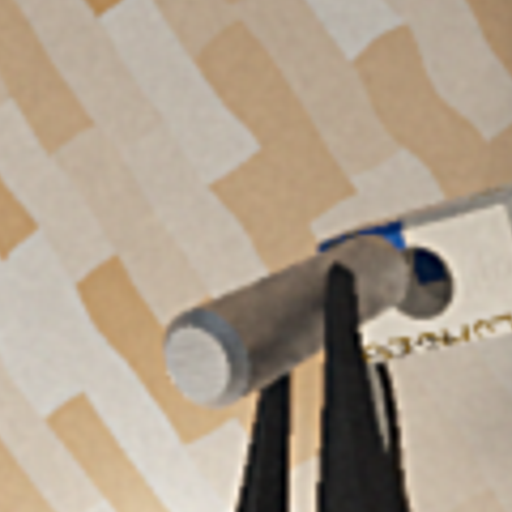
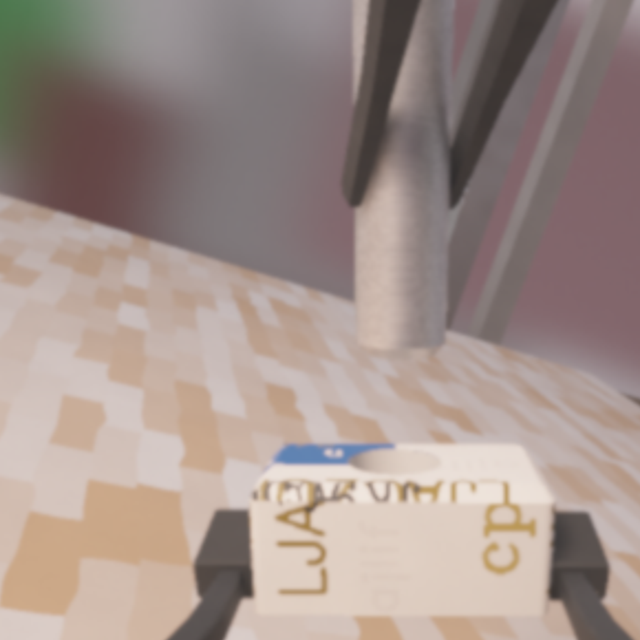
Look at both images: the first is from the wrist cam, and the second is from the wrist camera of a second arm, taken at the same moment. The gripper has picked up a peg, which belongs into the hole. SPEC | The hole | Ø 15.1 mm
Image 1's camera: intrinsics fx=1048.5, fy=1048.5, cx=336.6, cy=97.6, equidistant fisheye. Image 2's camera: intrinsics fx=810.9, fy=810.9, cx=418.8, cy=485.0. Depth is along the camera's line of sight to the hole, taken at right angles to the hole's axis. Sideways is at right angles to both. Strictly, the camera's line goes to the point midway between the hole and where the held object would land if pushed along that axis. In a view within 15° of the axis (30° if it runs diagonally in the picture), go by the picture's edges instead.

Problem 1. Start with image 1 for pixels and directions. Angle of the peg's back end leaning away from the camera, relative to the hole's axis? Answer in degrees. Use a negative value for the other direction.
0
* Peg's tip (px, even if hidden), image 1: (376, 271)
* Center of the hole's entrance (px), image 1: (418, 283)
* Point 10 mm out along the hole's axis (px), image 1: (396, 296)
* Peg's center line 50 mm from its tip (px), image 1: (221, 351)
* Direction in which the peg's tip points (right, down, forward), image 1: [0.46, -0.08, 0.88]
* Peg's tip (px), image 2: (400, 355)
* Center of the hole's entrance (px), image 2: (394, 461)
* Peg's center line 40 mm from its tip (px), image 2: (403, 82)
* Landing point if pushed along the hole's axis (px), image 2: (400, 450)
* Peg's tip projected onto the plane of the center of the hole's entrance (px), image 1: (412, 252)
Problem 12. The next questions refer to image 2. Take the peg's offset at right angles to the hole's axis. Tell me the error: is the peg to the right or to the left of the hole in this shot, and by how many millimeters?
To the right, 0.9 millimeters
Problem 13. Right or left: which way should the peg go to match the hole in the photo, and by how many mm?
Left, 0.9 mm
